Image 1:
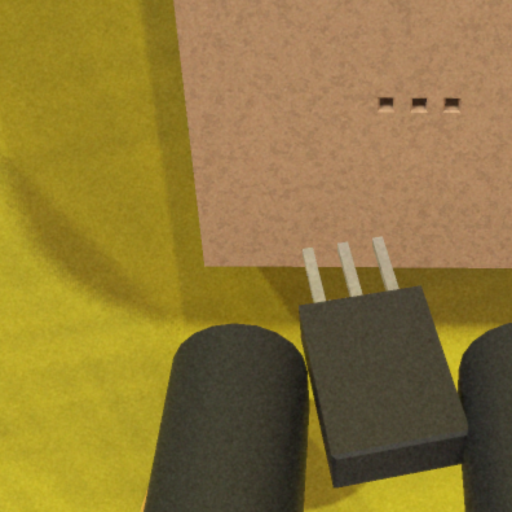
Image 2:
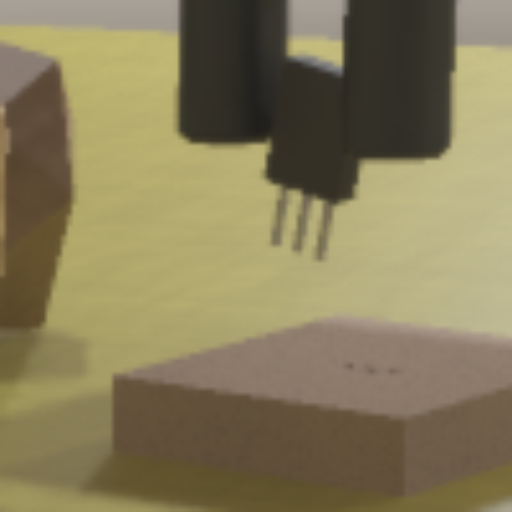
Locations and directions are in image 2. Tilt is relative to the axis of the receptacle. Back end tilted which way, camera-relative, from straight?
Toward the camera.

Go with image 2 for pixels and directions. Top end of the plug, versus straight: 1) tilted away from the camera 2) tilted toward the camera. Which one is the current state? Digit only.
2

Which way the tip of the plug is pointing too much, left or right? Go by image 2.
It points too much to the left.

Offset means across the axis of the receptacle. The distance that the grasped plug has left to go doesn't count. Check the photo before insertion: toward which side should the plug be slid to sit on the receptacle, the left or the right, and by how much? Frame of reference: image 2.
The right, 10 mm
